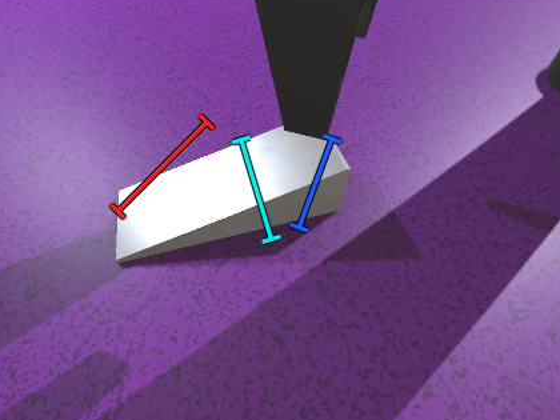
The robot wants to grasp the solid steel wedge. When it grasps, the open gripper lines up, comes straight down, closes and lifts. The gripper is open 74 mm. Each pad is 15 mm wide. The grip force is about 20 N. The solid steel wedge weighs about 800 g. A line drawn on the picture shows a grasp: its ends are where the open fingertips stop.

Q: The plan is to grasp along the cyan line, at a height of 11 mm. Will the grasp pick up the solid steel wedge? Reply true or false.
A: true
